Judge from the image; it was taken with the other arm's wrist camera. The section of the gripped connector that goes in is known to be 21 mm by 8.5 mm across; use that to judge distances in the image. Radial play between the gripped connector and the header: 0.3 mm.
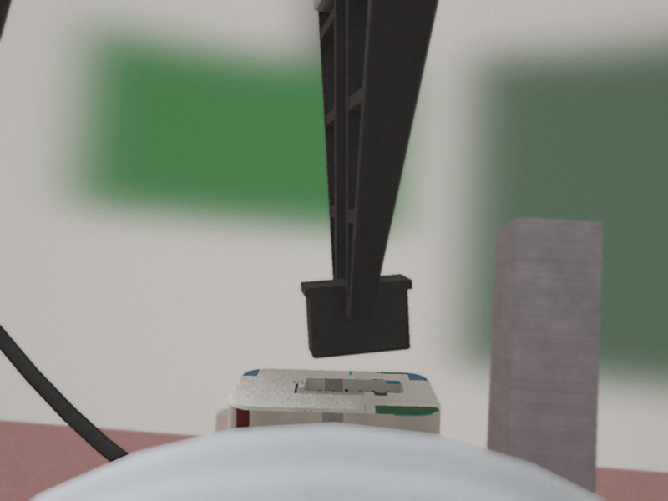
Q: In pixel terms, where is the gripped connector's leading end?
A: (358, 349)

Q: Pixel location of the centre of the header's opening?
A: (353, 385)

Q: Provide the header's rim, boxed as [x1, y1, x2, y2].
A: [303, 377, 404, 393]

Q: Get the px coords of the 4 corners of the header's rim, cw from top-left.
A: (305, 377), (400, 380), (404, 393), (303, 390)

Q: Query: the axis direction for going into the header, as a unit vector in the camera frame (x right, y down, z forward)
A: [-0.02, 0.99, 0.10]

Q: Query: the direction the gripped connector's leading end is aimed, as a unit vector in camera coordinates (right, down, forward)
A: [0.06, 0.99, 0.11]

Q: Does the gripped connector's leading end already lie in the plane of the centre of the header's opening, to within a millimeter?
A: no

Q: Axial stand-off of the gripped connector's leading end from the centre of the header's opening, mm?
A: 9 mm

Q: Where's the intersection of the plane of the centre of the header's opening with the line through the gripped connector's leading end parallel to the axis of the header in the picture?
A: (357, 388)

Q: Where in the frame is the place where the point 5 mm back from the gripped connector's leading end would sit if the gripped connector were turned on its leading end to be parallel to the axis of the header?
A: (359, 326)

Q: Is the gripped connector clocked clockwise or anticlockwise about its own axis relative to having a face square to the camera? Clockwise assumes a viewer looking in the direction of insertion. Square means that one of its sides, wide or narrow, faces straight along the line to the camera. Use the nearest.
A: anticlockwise

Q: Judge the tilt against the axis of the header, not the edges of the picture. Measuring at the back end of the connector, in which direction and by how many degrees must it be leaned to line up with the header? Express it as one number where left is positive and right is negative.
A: -5°

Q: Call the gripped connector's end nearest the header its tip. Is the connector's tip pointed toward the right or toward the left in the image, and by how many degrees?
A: Toward the right, 5°

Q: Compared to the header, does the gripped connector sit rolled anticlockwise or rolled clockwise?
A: anticlockwise

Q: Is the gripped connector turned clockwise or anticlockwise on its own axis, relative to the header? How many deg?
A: 10° anticlockwise

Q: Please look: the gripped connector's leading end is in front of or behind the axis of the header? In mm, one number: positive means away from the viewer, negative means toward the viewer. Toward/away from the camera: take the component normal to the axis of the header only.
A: -2

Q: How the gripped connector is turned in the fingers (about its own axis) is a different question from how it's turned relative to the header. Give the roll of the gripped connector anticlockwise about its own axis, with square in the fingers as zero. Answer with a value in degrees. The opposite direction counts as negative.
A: 0
